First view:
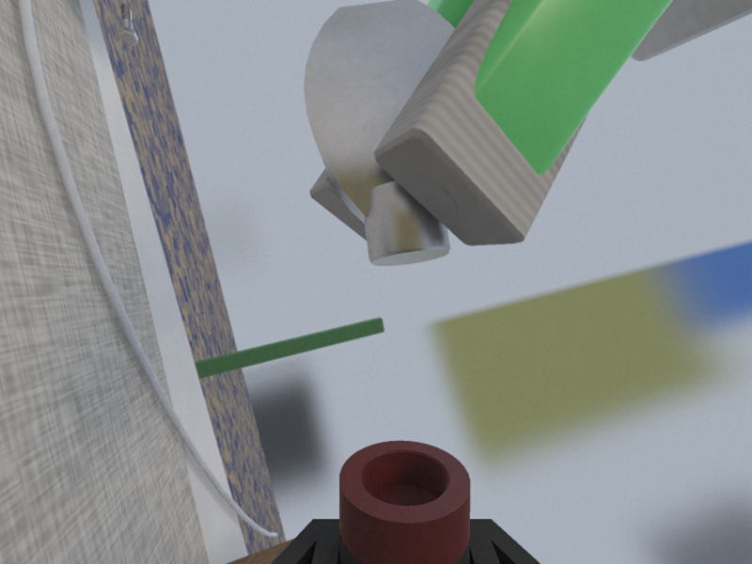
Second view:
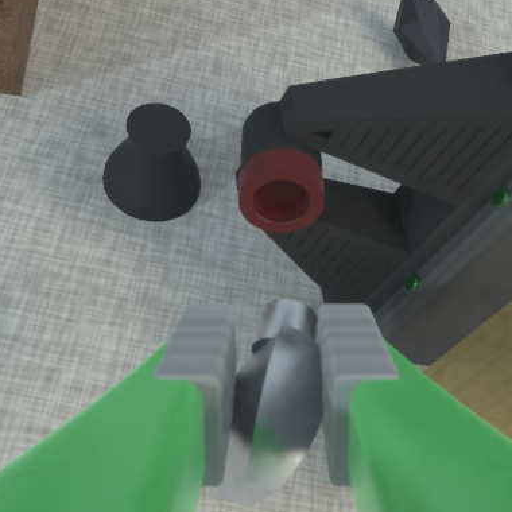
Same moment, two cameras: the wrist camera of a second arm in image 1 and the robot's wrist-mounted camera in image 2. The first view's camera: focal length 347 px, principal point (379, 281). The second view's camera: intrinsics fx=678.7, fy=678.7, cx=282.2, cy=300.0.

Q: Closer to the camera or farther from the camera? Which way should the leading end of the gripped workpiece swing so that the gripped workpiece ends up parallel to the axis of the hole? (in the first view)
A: Farther

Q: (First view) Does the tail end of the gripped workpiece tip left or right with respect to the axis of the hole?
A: Left

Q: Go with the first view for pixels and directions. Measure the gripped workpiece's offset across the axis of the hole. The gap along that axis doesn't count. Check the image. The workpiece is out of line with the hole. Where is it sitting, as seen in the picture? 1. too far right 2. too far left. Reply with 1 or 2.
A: 1

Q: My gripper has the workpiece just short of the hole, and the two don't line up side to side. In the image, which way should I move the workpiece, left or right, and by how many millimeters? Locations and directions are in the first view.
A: Left, 0.6 mm

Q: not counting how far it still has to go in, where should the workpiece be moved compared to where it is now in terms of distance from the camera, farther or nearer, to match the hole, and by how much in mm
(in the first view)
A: farther, 1.4 mm
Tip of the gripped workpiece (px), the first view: (409, 258)
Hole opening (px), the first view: (404, 474)
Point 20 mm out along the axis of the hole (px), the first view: (404, 334)
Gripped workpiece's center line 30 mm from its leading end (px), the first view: (380, 49)
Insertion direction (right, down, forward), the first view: [0.00, 1.00, 0.06]
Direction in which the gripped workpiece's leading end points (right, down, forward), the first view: [0.13, 0.99, -0.10]
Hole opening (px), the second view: (281, 202)
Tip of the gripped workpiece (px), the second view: (290, 315)
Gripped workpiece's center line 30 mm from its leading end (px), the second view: (253, 466)
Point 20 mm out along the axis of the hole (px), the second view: (281, 272)
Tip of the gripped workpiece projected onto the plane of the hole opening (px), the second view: (288, 203)
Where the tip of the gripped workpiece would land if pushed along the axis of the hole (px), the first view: (408, 480)
